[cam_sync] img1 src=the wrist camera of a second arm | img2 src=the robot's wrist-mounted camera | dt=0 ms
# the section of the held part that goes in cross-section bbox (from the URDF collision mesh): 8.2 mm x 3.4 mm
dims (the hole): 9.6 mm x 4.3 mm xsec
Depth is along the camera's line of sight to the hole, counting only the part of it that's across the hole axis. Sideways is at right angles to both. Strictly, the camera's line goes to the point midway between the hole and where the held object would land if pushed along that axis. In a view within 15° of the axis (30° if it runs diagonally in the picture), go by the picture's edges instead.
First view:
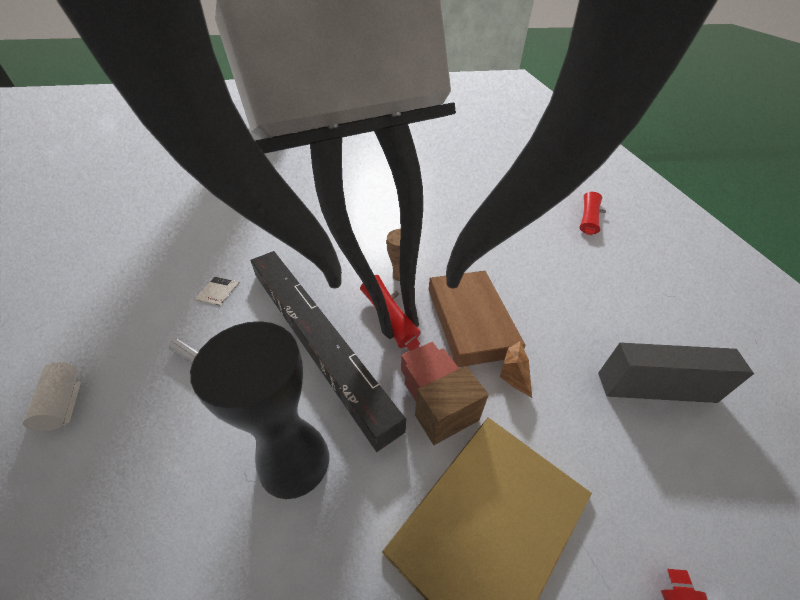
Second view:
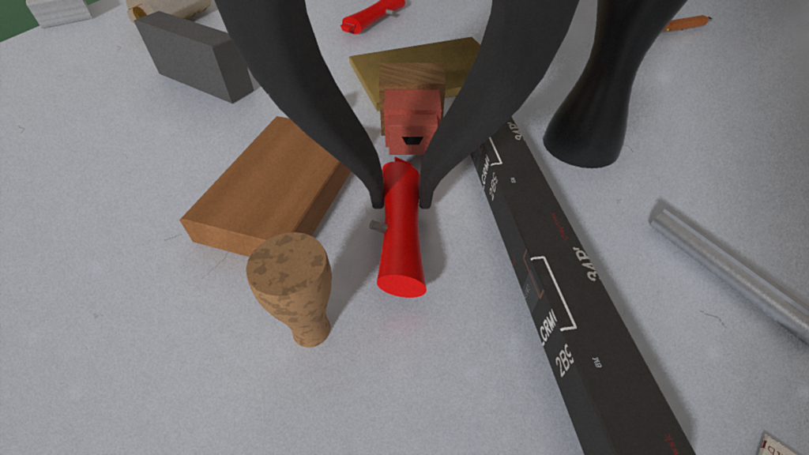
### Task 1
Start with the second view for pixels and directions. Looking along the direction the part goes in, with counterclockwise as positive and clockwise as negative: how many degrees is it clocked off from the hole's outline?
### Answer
-28°
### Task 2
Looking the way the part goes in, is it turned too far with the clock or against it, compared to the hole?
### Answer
With it
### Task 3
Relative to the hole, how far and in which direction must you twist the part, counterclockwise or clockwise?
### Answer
Twist it 28° counterclockwise.
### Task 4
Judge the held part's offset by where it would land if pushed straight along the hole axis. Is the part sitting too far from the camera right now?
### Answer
Yes
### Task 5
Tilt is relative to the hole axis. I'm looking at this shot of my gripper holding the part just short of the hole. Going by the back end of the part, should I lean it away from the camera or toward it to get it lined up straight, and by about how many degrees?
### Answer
Away from the camera, 2°
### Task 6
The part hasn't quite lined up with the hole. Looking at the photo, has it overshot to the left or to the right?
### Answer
It has overshot to the left.
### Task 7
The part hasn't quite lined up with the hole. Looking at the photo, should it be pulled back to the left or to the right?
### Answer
It should be pulled back to the right.
